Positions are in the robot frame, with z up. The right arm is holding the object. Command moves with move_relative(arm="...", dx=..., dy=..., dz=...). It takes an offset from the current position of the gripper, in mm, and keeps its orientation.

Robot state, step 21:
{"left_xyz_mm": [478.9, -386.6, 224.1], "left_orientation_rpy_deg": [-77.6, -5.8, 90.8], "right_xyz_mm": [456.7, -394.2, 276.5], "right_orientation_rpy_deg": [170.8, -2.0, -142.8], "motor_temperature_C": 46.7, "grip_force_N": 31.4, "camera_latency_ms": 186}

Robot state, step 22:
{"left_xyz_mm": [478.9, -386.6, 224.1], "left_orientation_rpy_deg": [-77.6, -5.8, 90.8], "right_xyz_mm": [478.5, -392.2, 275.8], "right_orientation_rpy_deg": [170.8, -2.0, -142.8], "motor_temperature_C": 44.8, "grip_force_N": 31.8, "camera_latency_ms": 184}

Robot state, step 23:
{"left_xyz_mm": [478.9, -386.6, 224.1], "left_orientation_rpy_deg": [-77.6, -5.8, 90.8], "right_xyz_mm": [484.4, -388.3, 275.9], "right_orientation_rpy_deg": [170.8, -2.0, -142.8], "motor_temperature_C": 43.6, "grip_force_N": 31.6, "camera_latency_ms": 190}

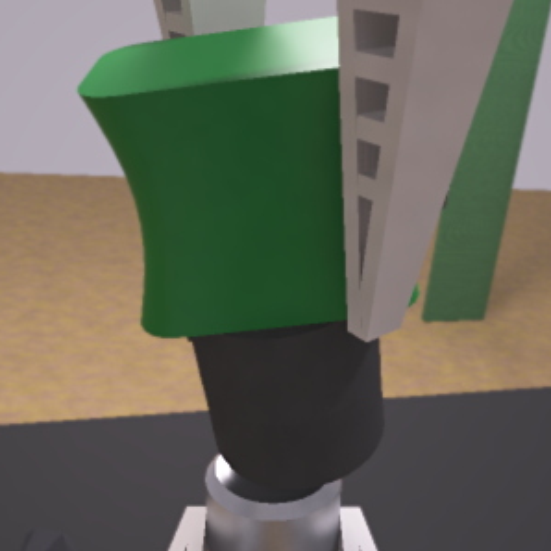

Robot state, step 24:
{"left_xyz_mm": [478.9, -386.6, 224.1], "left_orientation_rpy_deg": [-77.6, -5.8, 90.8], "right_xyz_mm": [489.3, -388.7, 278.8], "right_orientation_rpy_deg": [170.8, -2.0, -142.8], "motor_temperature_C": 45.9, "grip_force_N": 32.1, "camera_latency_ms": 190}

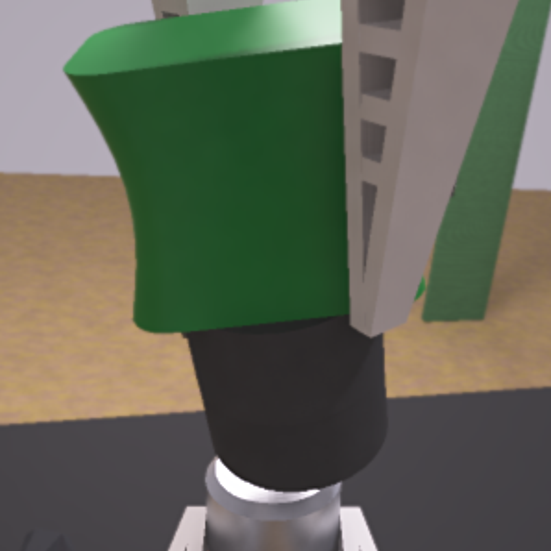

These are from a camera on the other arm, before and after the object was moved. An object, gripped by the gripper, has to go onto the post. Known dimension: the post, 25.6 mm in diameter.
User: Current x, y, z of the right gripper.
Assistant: [489.3, -388.7, 278.8]

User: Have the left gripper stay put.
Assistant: move_relative(arm="left", dx=0.0, dy=0.0, dz=0.0)
